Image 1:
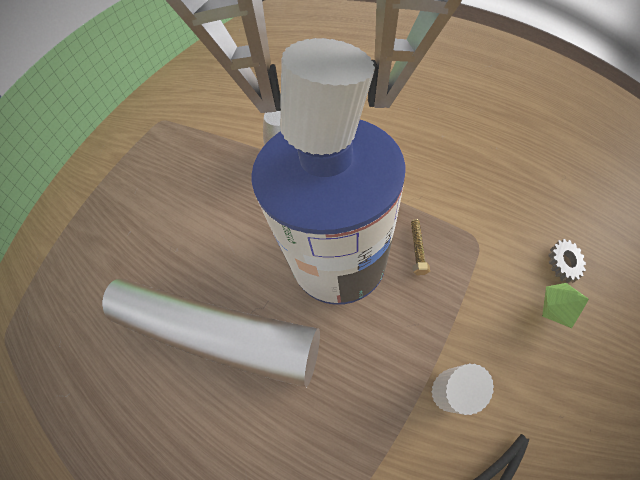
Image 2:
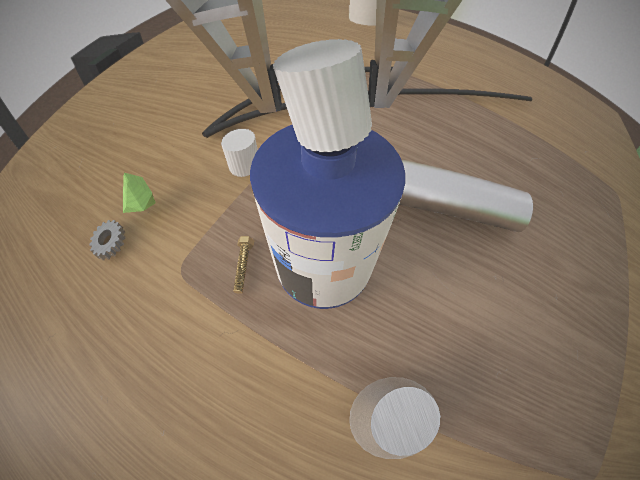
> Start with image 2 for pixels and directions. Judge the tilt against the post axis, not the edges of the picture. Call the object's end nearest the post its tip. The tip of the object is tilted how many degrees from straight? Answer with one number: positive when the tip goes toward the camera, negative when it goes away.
+4°
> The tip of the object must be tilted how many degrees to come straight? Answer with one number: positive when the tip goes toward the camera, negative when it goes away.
-4°
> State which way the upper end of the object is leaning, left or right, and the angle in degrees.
Left, 13 degrees
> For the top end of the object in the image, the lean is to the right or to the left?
left
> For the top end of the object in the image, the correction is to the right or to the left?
right
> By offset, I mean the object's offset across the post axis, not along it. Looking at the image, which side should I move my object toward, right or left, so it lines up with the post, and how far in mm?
Left, 1 mm
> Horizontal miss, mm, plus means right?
1 mm
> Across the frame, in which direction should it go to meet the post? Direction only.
left
